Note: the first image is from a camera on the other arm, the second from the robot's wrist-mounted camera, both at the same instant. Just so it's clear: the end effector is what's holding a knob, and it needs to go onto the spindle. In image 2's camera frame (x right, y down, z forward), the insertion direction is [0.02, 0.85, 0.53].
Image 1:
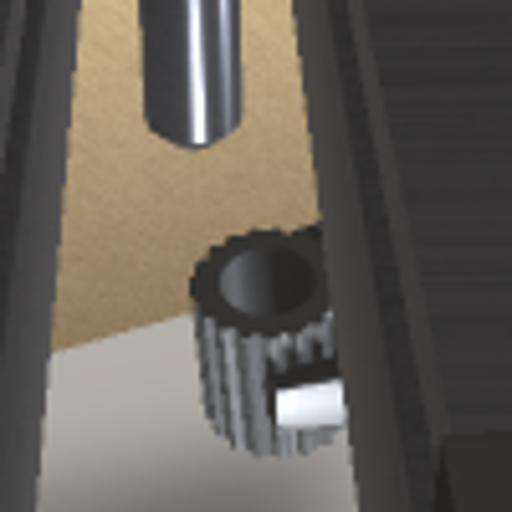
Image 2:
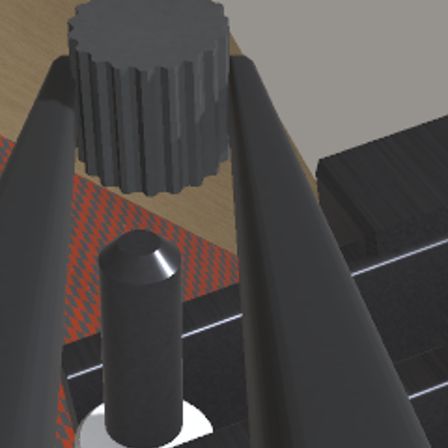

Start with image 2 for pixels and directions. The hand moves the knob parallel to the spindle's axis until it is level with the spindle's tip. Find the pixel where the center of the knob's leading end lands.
[156, 279]

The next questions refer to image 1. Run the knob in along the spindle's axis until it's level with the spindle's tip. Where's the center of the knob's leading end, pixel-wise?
[266, 131]

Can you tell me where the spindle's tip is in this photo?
[194, 135]

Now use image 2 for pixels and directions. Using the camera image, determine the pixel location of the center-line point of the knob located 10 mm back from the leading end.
[149, 58]

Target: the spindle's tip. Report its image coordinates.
[139, 242]

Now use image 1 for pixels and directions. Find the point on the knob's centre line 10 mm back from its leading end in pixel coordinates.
[276, 366]

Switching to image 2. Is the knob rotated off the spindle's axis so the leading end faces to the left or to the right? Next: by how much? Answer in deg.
1.5° right

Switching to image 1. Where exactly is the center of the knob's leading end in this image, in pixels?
[268, 280]

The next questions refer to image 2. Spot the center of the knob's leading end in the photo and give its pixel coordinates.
[154, 147]

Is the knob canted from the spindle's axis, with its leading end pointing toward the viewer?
No

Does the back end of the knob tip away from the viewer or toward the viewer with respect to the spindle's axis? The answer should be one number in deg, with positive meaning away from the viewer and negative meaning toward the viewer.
-4.4

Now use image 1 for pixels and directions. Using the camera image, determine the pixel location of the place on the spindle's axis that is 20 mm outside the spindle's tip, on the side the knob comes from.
[201, 327]

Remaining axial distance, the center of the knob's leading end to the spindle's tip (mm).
15 mm

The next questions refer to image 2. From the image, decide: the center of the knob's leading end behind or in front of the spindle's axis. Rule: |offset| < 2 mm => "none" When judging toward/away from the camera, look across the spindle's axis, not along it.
In front

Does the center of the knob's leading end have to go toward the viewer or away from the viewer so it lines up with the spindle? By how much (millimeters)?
6 mm away
